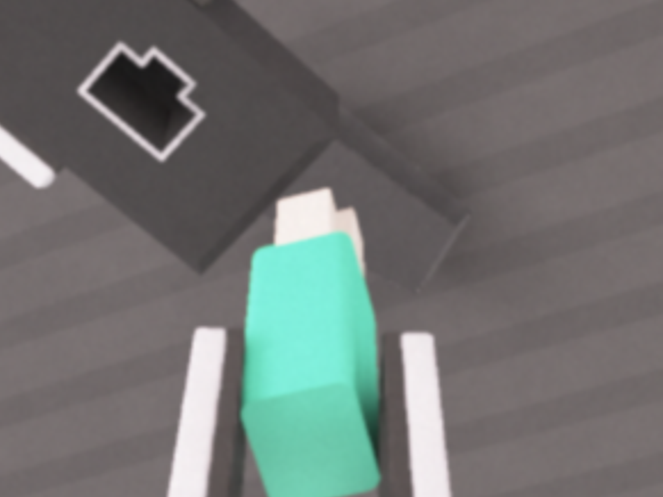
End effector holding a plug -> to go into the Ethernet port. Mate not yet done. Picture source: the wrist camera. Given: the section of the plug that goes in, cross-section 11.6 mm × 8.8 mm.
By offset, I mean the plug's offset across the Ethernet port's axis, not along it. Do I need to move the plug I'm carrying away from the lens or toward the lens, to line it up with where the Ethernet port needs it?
I need to move it toward the lens.
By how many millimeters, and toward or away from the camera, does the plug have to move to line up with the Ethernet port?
13.5 mm toward the camera.
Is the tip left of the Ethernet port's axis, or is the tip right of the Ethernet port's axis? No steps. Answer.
right
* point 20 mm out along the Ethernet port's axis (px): (122,166)
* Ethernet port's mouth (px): (141,102)
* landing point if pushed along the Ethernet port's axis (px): (315,231)
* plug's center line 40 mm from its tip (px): (312,396)
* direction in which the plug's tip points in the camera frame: [0.01, -0.54, 0.84]
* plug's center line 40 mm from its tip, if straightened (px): (312,396)
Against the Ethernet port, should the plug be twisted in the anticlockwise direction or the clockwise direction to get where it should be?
anticlockwise
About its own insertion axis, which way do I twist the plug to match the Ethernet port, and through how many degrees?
Counterclockwise, through 33 degrees.
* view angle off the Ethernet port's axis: 21 degrees
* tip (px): (315,234)
